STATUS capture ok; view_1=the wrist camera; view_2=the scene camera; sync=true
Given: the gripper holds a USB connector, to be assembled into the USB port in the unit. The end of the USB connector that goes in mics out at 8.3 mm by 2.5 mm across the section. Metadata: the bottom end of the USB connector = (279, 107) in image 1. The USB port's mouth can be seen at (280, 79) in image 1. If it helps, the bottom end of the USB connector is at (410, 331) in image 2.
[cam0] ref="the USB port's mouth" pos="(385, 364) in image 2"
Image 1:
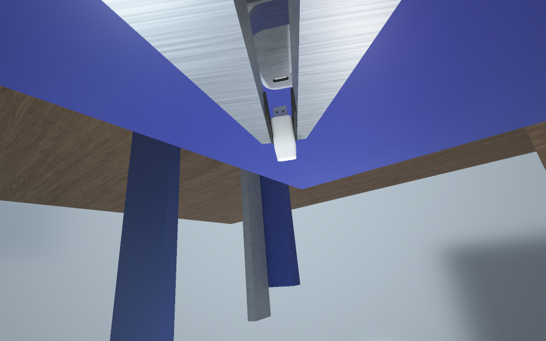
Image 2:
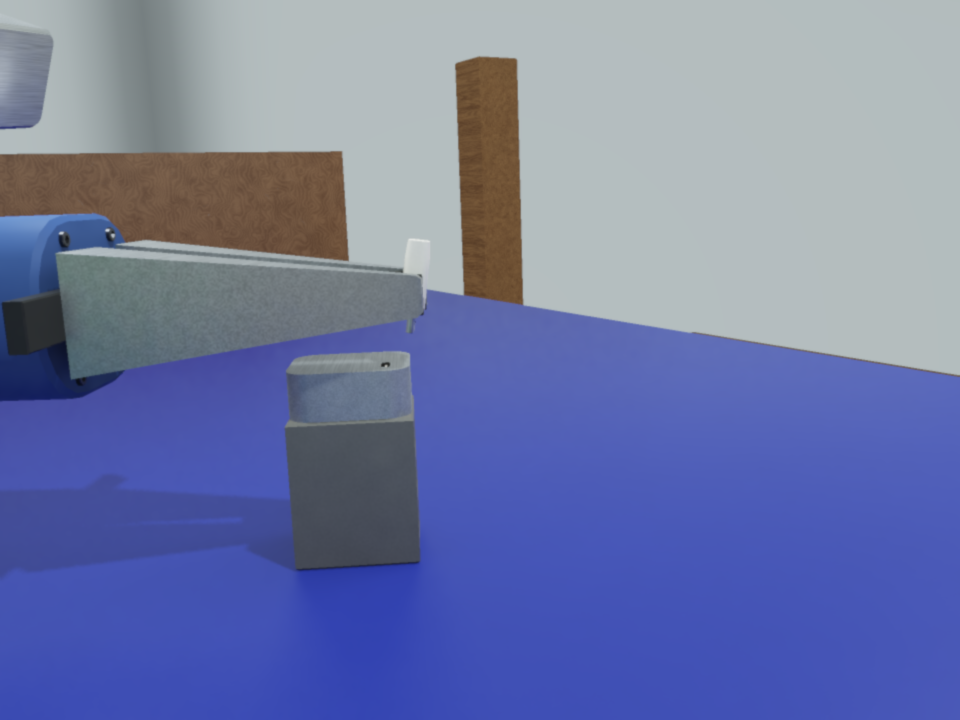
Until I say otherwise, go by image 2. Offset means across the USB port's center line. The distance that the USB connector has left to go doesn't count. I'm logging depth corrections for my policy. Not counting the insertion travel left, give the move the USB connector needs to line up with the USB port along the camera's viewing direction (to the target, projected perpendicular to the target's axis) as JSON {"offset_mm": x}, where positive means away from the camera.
{"offset_mm": 3.5}
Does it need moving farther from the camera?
Yes.
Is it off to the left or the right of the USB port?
right
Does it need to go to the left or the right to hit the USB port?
left
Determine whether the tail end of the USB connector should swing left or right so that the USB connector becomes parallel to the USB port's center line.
left
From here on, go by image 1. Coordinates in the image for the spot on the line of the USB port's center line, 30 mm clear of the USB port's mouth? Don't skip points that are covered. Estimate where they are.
(286, 127)
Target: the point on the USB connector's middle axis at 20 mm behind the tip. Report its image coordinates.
(284, 140)
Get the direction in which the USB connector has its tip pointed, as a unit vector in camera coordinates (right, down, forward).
[-0.13, -0.97, 0.21]
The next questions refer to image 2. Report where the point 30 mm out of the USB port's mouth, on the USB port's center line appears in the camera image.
(380, 276)
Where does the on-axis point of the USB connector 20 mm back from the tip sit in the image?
(416, 271)
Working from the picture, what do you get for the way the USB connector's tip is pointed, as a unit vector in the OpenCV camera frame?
[-0.11, 0.98, 0.16]
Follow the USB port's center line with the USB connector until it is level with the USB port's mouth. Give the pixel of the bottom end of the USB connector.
(411, 365)
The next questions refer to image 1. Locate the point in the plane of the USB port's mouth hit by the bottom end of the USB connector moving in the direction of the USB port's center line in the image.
(277, 90)
